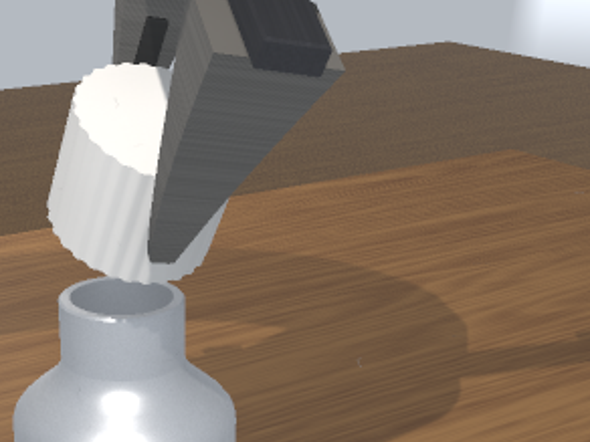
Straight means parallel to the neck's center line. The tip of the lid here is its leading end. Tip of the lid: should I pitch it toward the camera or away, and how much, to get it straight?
Toward, 24°
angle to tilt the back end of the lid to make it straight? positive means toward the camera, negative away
-24°
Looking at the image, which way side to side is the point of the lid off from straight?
Left
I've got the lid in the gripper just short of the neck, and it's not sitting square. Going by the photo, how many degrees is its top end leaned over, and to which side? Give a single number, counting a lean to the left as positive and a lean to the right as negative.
-15°
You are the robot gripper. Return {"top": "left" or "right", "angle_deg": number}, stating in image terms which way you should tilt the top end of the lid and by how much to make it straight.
{"top": "left", "angle_deg": 15}
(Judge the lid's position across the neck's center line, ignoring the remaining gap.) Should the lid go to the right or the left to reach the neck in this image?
The left
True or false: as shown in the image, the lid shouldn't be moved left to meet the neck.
False
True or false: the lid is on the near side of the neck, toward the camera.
True
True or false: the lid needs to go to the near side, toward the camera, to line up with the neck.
False
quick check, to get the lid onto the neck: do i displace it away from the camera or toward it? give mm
away from the camera, 10 mm
